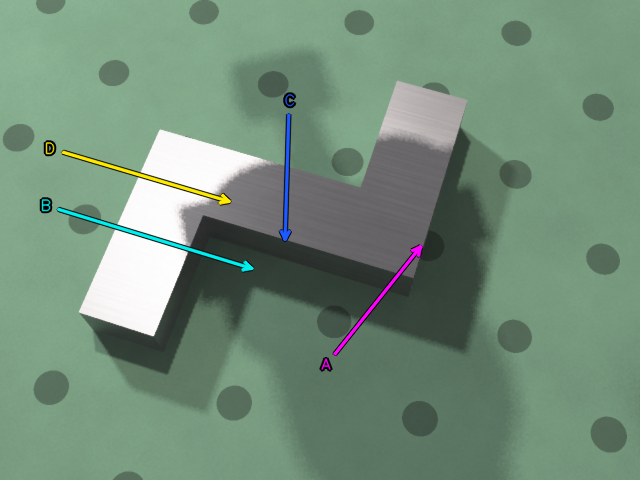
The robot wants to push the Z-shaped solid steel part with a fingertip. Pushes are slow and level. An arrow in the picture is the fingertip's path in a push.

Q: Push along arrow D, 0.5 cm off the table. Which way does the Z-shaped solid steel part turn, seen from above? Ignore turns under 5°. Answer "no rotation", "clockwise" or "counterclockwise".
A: no rotation
